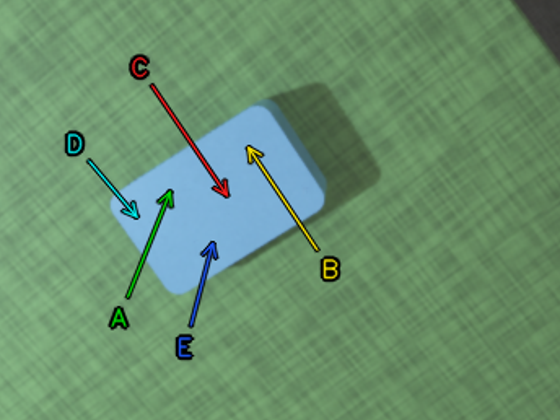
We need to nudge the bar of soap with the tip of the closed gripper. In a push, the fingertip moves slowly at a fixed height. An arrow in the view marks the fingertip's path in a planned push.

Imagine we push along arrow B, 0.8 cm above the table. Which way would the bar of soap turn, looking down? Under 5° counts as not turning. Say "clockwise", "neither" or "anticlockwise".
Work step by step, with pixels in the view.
The push goes from (317, 250) to (248, 147).
In the view, it goes mostly up.
The center of mass is at (222, 194).
The push's line passes right of the center of mass.
Pushing up, right of the center of mass, turns it counterclockwise.
Answer: anticlockwise
